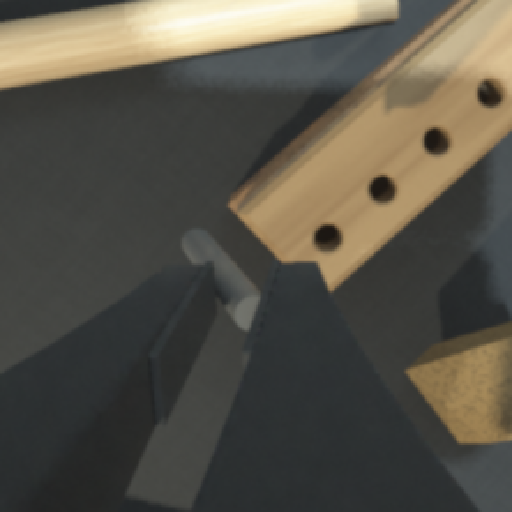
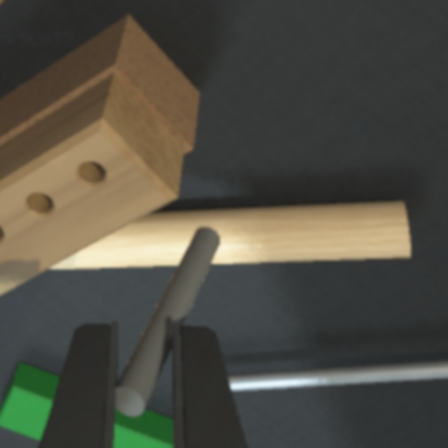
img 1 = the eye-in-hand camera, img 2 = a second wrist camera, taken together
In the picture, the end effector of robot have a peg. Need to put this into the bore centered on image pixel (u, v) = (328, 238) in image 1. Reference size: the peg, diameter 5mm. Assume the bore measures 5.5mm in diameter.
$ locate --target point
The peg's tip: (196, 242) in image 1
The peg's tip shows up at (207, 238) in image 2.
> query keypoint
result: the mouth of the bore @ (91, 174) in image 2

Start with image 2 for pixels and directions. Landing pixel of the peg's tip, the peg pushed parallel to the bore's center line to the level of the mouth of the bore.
(211, 192)
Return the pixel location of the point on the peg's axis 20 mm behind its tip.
(171, 311)
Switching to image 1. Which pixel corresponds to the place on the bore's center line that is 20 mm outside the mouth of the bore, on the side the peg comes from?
(337, 253)
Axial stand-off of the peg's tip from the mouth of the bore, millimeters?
12.2 mm
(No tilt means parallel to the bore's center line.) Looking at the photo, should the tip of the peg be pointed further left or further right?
It should be pointed further right.
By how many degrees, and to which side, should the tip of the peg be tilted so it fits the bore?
14° to the right
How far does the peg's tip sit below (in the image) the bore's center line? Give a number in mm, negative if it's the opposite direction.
-1.6
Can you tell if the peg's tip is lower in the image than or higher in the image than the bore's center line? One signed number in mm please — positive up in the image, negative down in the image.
1.6
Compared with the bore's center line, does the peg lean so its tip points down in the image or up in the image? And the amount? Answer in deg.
Up, 7°
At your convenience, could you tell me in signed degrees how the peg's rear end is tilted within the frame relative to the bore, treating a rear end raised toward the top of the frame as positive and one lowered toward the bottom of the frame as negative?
-7°
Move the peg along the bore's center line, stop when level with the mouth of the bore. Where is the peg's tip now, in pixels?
(200, 233)
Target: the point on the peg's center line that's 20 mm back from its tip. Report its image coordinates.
(221, 274)
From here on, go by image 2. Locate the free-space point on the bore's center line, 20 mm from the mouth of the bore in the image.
(71, 249)
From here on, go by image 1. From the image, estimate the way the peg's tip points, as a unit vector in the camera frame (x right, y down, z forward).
[-0.45, -0.26, 0.85]
